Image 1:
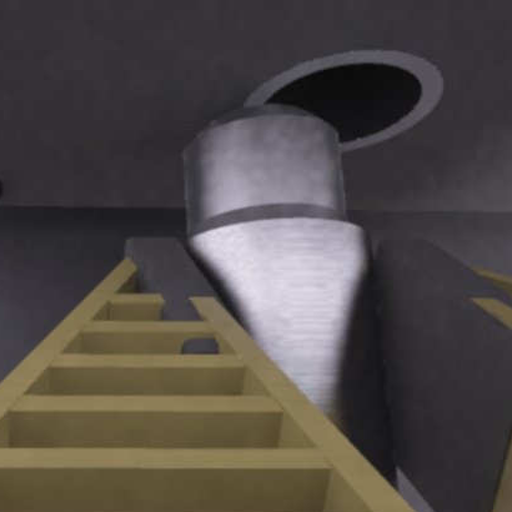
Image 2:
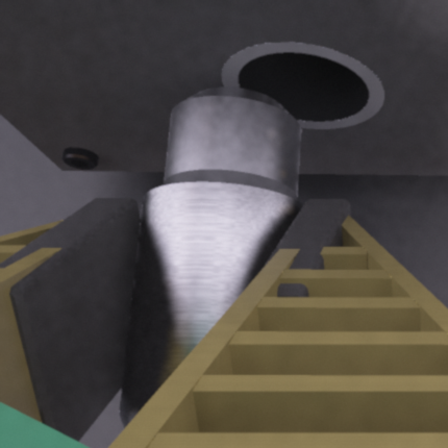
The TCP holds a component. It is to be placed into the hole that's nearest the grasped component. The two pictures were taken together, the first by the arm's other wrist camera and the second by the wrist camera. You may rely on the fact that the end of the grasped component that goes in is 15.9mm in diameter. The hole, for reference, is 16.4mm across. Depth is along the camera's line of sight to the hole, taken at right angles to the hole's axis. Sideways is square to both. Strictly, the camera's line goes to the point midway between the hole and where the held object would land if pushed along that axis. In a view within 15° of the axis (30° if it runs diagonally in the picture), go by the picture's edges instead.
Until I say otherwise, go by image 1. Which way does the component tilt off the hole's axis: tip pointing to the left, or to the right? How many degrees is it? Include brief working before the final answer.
Tip at (257, 128)
20 mm back along its center line: (271, 308)
If it were straight, that would be at (275, 303)
The difference has a component of 5.3 px to the left
At about 10.35 px/mm, that's 5.3 / 10.35 = 0.5 mm
Its back end leans asin(0.5 / 20) = 1° that way, so its tip points to the right
Answer: 1° right

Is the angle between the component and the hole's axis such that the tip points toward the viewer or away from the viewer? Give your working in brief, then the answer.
Tip at (257, 128)
20 mm back along its center line: (271, 308)
If it were straight, that would be at (275, 303)
The difference has a component of 5.2 px away from the viewer
At about 3.33 px/mm, that's 5.2 / 3.33 = 1.6 mm
Its back end leans asin(1.6 / 20) = 5° that way, so its tip points toward the viewer
Answer: Toward

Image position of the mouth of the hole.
(338, 107)

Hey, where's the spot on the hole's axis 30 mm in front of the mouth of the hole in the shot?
(375, 377)

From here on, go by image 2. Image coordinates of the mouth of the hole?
(304, 89)

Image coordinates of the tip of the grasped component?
(239, 107)

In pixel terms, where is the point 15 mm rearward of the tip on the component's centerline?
(229, 218)

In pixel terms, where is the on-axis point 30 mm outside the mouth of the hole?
(283, 314)

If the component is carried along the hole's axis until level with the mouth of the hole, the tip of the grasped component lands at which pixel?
(240, 93)

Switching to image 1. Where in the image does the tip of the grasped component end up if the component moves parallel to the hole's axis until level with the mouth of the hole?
(255, 112)

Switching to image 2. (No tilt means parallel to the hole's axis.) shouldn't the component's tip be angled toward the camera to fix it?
no

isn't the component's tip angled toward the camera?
yes
